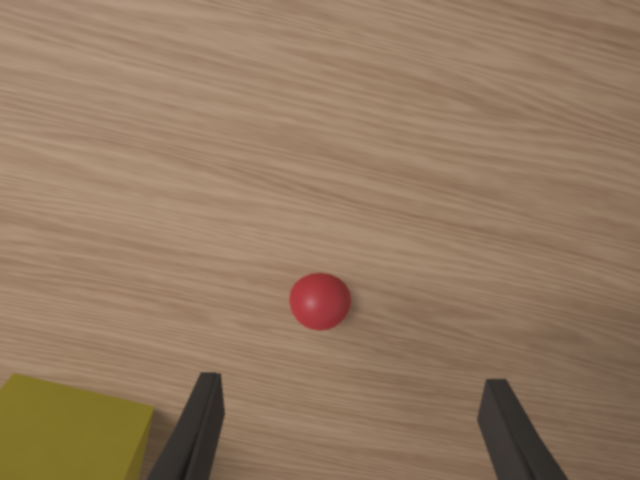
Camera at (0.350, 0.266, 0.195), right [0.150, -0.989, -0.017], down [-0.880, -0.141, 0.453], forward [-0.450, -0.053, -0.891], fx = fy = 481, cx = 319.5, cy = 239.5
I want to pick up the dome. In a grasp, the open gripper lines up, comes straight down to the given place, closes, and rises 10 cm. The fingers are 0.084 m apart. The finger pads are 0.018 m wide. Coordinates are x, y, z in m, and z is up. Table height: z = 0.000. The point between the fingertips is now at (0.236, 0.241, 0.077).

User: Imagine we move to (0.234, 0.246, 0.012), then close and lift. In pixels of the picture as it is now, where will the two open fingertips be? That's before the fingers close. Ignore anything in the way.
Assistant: (240, 287) and (427, 291)

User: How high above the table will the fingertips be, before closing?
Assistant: 0.012 m

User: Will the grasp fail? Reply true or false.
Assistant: true

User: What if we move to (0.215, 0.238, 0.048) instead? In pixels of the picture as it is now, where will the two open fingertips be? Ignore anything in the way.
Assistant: (240, 377) and (450, 382)

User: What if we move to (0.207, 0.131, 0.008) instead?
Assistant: (468, 359) and (639, 363)
